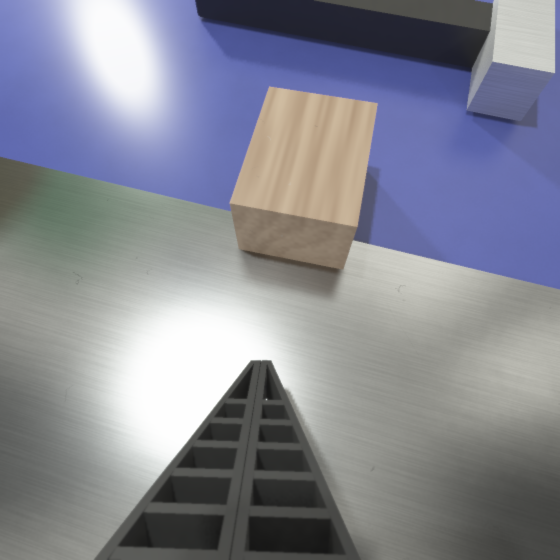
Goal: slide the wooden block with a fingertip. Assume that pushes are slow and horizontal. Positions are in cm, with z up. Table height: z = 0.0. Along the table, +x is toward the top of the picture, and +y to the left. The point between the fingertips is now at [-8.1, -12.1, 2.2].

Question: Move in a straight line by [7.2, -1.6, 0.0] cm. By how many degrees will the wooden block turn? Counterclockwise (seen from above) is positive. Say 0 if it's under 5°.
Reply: 0

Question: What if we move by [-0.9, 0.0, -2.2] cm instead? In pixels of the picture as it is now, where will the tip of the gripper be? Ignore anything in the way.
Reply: [263, 413]

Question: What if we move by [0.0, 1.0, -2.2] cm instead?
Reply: [237, 387]
